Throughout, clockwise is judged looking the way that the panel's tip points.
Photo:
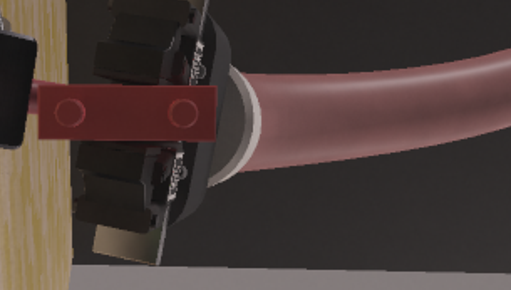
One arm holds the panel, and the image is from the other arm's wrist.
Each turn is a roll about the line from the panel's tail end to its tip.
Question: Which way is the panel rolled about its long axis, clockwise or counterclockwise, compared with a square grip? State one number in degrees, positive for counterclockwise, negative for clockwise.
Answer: -10

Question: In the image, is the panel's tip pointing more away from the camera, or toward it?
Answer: toward

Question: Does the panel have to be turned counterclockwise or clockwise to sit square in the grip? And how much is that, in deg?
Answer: 10° counterclockwise
